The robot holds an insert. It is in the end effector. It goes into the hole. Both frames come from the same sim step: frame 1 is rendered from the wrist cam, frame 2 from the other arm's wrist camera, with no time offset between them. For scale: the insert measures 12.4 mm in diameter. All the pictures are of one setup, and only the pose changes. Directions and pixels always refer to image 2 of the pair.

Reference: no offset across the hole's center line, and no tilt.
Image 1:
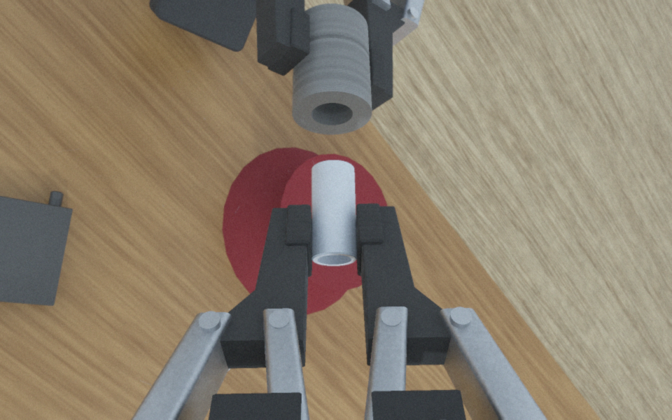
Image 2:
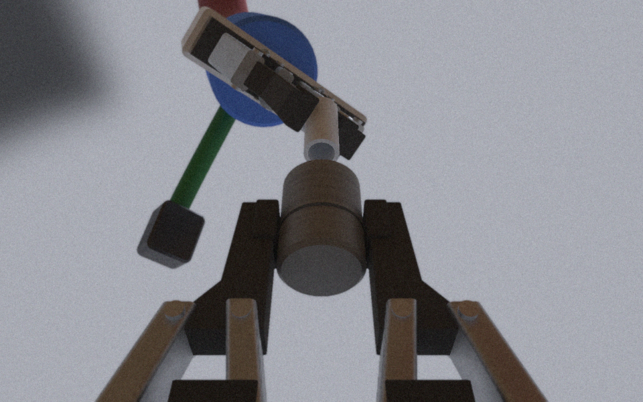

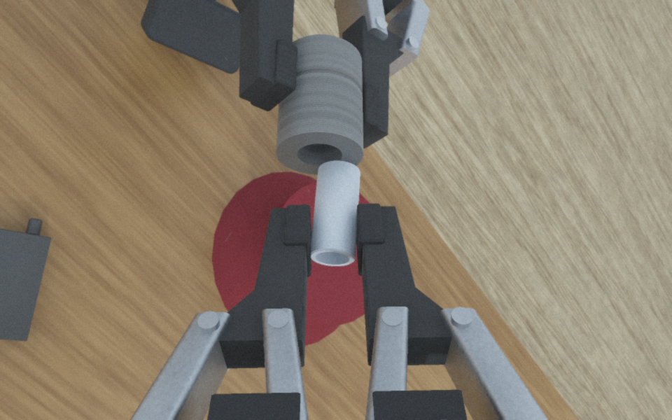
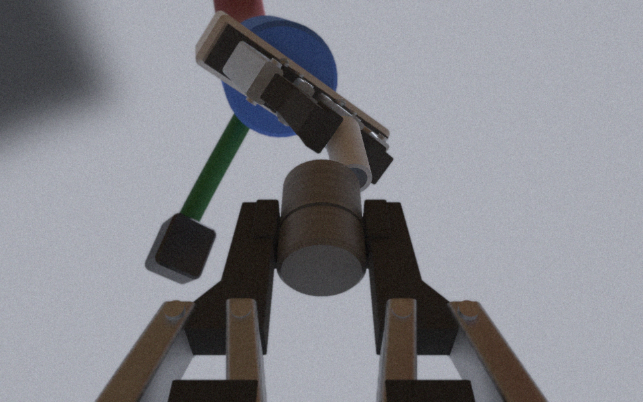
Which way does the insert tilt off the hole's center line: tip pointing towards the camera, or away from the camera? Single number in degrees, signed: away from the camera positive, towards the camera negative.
0

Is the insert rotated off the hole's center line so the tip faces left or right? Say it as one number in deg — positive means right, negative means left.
5

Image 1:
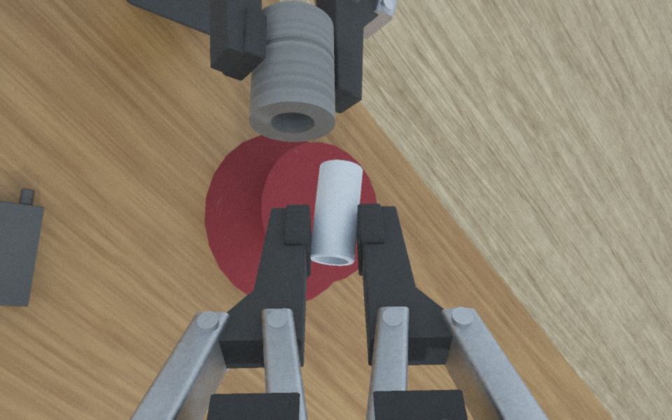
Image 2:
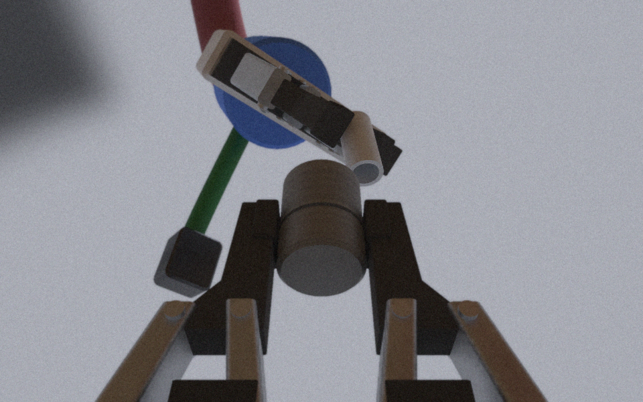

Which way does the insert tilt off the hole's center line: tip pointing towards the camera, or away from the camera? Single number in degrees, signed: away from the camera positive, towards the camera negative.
4

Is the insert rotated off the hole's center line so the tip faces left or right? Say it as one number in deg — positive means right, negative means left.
5

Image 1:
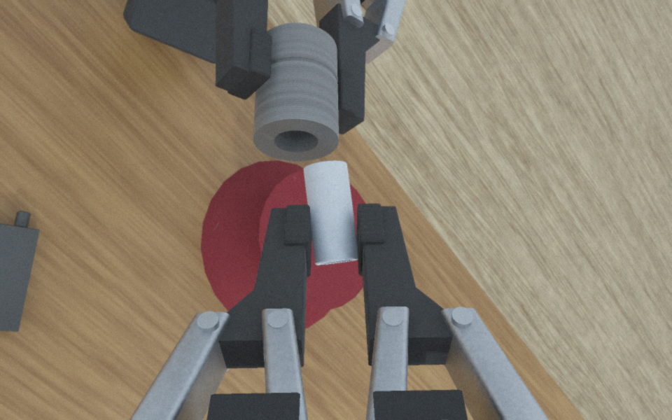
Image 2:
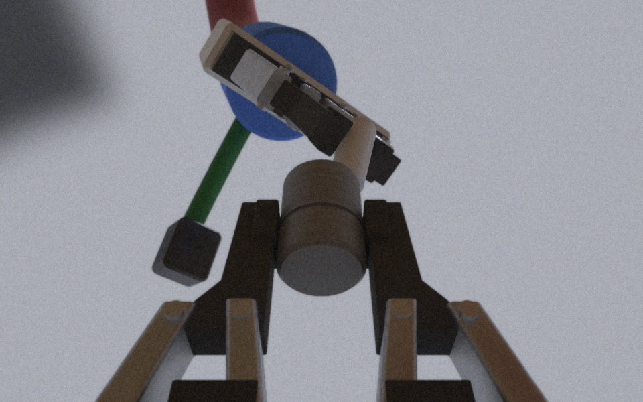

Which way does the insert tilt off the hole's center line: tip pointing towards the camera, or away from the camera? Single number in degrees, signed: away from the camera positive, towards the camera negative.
6

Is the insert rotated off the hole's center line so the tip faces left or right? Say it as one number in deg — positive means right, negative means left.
-13
